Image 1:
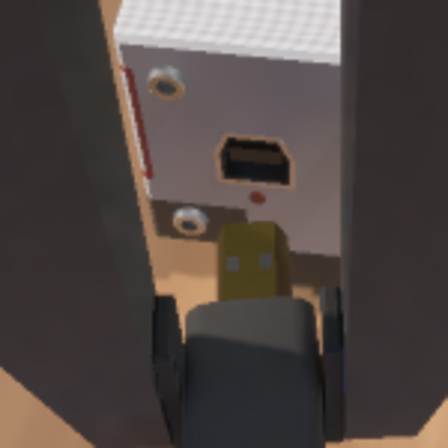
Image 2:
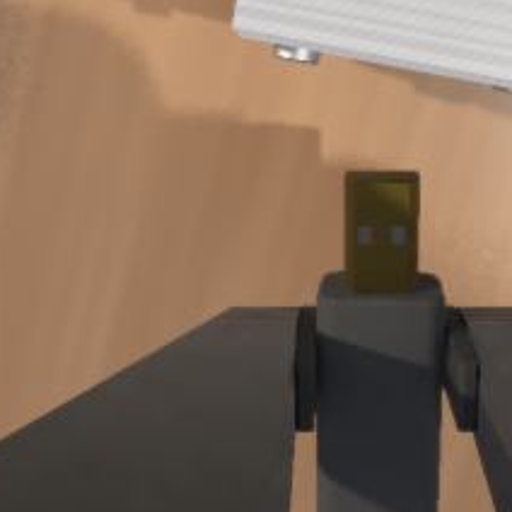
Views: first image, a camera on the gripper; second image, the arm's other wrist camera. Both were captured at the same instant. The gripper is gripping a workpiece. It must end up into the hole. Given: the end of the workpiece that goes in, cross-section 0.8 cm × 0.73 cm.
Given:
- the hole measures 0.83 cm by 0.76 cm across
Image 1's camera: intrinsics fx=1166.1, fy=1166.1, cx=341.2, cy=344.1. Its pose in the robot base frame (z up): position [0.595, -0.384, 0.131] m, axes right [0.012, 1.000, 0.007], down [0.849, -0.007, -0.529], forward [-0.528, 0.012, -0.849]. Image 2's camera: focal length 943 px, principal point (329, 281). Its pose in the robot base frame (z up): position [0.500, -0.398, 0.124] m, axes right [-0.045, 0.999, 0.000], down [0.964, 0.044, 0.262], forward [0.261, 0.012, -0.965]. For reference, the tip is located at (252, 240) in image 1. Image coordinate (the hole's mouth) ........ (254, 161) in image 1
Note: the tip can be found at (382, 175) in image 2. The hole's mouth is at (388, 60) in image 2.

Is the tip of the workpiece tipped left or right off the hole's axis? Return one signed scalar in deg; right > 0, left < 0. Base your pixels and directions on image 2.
-10
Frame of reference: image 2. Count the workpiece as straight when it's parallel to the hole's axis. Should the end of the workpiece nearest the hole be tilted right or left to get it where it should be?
right
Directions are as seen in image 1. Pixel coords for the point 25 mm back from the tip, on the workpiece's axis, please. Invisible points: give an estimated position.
(256, 437)
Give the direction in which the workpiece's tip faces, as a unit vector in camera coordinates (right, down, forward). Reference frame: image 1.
[-0.06, -0.85, 0.53]
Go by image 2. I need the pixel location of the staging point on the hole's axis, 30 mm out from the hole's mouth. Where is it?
(334, 334)
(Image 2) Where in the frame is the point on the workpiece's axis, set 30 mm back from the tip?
(378, 437)
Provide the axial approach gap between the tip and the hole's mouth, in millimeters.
11.7 mm
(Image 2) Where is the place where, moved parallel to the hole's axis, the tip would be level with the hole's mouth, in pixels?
(404, 63)
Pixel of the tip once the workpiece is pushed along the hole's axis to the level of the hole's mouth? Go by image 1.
(268, 162)
